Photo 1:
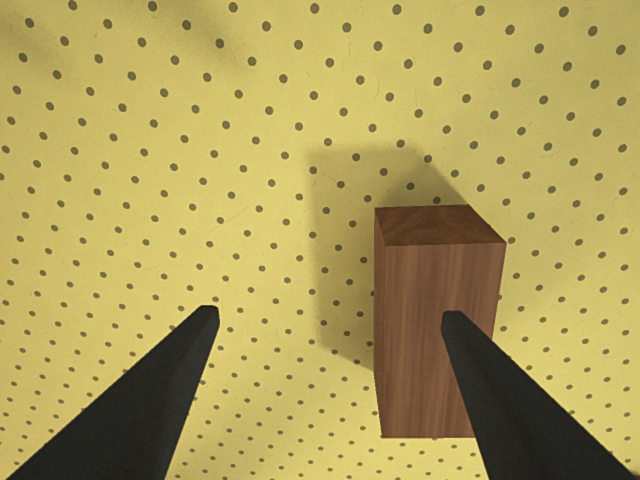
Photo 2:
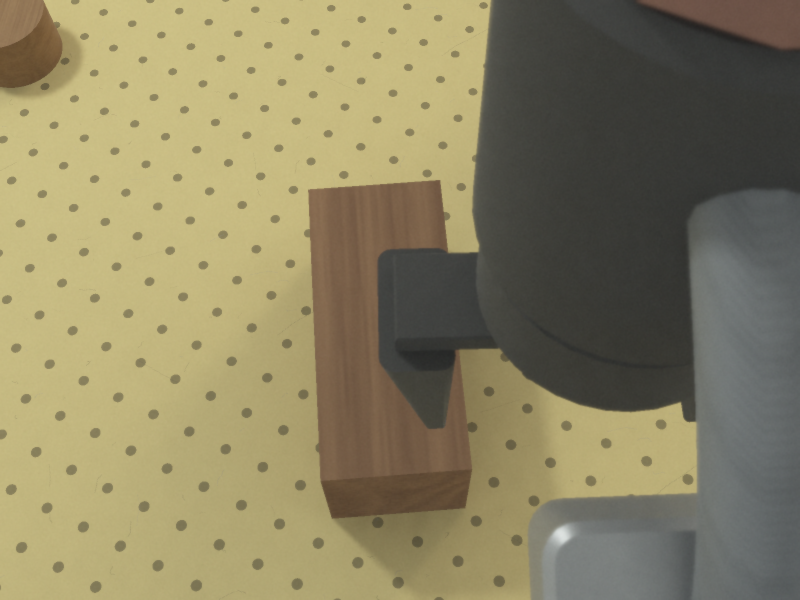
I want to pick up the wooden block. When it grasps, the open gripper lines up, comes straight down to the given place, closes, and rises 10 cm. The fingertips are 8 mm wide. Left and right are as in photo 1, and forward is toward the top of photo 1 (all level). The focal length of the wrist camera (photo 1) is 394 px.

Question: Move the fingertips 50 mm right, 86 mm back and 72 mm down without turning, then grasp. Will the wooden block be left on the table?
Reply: No

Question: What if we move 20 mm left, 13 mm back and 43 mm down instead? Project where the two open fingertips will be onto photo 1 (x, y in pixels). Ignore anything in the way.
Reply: (201, 281) and (359, 284)

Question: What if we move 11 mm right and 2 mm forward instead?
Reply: (255, 310) and (480, 315)

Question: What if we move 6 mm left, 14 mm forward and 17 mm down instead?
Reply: (210, 246) and (414, 249)

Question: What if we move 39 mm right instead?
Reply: (355, 318) and (581, 323)
